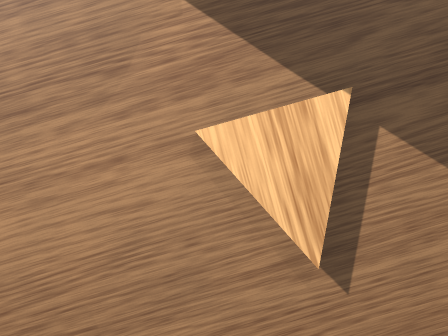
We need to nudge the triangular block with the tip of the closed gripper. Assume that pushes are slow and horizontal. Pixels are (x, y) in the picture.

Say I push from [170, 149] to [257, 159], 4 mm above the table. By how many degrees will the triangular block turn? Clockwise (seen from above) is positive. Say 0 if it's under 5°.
27
